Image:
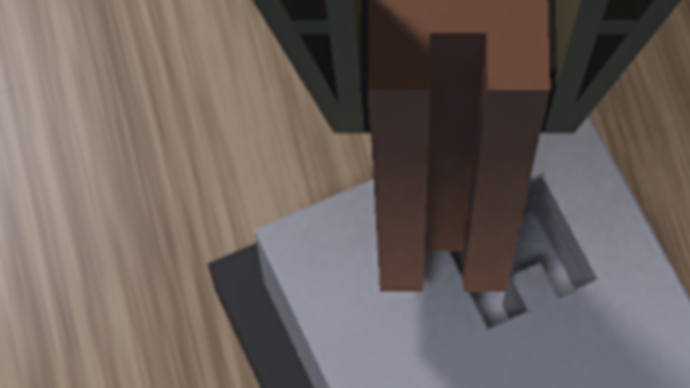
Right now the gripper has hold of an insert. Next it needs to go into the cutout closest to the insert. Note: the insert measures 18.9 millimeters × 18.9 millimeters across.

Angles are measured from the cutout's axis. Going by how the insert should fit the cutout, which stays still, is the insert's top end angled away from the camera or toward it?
The top end is angled 2 degrees toward the camera.

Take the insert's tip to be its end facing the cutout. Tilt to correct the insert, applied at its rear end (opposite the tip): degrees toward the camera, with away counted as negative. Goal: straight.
-2°

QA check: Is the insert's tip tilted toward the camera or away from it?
The tip is tilted 2° away from the camera.

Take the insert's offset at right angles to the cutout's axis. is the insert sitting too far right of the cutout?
no

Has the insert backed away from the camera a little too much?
No

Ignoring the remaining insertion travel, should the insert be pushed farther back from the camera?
Yes.

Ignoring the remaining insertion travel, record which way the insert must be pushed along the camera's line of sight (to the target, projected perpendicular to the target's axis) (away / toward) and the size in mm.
Away, 4 mm

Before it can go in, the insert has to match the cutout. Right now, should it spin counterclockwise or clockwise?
counterclockwise
